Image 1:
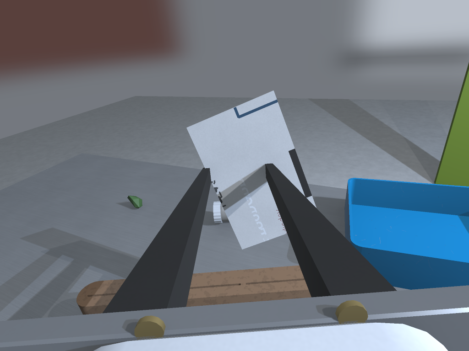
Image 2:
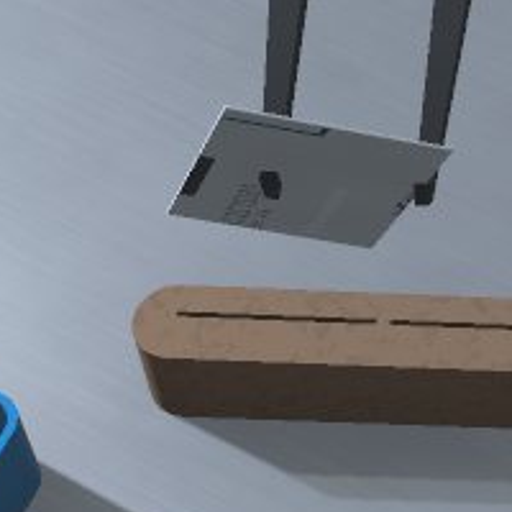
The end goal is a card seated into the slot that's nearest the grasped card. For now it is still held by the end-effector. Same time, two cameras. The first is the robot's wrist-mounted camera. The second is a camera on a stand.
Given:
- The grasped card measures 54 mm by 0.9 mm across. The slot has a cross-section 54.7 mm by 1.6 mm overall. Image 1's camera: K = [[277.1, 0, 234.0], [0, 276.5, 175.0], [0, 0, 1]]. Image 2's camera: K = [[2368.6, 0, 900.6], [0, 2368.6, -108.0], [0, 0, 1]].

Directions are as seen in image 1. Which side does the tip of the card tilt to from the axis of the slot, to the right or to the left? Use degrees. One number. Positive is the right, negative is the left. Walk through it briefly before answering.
Tip at [281, 235]
50 mm back along its center line: [252, 165]
If it were straight, that would be at [280, 165]
The difference has a component of 29.3 px to the left
At about 1.73 px/mm, that's 29.3 / 1.73 = 16.9 mm
Its back end leans asin(16.9 / 50) = 20° that way, so its tip points to the right
=> 20

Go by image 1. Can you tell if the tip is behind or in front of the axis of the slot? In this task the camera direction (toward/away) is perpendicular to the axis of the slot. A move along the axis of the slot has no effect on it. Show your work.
Image 1: tip at [281, 235], slot at [283, 280]
Image 2: tip at [270, 230], slot at [277, 317]
Let g be the gap along the axis, d the offset away from image 1's camera, and s the offset to the right in image 1
s ≈ -1.6 mm
In image 1 it looks 27.3 mm out along the axis: 0.66 g + 0.75 d = 27.3
In image 2 it looks 22.8 mm out along the axis: 0.49 g - 0.77 d + 0.41 s = 22.8
Solving: g = 44.1 mm, d = -2.4 mm
=> in front

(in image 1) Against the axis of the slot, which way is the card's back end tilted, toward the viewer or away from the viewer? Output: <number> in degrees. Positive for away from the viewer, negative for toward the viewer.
9
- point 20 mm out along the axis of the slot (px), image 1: [283, 260]
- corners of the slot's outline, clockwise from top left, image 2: [180, 311], [374, 319], [373, 324], [179, 316]
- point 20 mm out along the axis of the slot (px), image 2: [270, 282]
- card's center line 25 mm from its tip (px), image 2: [289, 203]
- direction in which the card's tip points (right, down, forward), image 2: [-0.41, 0.40, 0.82]
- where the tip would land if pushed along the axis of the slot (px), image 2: [285, 310]
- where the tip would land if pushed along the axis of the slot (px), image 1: [281, 283]

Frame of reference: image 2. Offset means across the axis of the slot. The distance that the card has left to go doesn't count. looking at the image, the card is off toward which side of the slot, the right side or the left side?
the right side

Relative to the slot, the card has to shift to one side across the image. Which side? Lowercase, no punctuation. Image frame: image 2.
left
